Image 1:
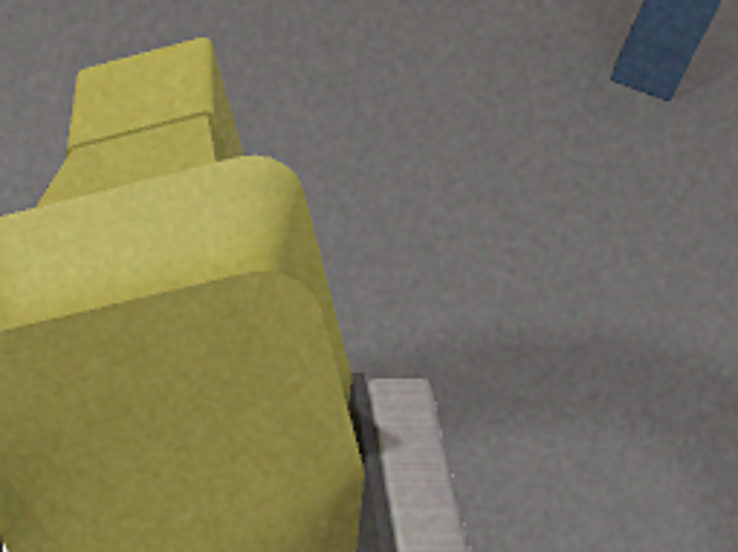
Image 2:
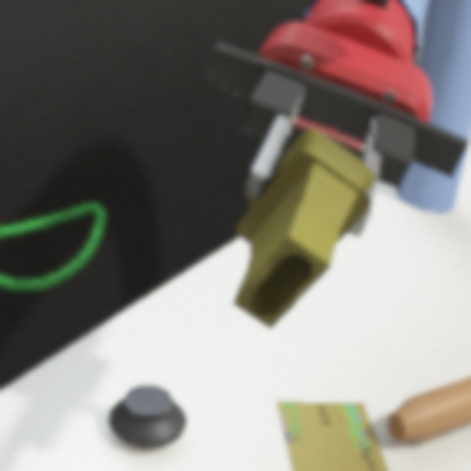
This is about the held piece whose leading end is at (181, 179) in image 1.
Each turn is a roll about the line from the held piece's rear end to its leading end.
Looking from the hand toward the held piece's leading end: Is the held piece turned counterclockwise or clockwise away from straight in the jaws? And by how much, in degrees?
Counterclockwise, 15.8°

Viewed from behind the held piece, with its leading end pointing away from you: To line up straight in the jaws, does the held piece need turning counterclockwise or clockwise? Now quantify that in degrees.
Clockwise, 15.8°
